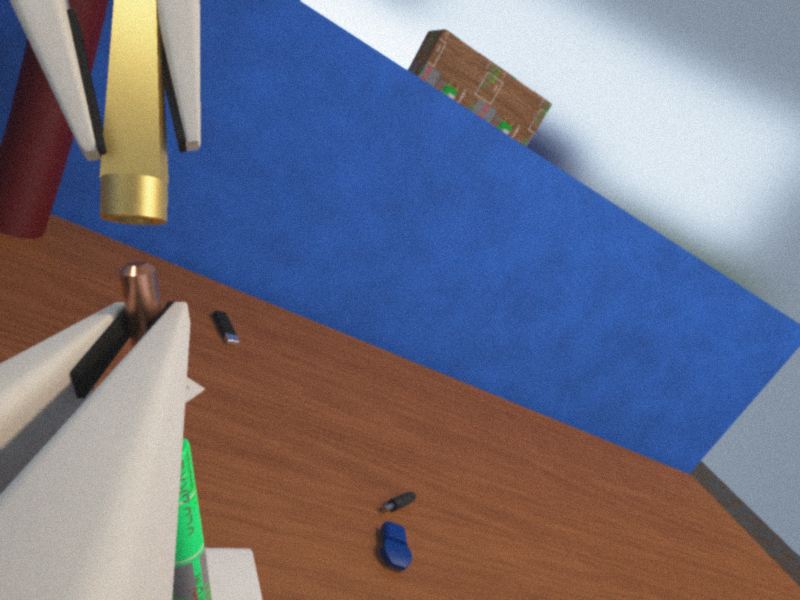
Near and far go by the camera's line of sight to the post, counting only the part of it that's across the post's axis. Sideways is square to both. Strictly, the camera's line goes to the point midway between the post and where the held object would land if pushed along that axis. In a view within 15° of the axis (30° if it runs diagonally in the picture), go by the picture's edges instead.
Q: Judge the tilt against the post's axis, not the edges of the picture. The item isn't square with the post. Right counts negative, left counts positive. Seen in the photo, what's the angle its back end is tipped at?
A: -9°
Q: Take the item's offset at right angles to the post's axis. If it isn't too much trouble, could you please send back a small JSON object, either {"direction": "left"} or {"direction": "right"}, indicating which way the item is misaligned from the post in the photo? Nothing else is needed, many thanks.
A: {"direction": "right"}
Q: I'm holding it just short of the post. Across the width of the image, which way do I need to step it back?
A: To the left.
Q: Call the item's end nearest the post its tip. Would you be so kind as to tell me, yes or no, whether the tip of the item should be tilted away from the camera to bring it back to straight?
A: Yes
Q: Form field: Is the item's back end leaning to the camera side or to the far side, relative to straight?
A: The back end leans 21° to the far side.
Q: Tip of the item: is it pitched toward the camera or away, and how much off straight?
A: Toward, 21°
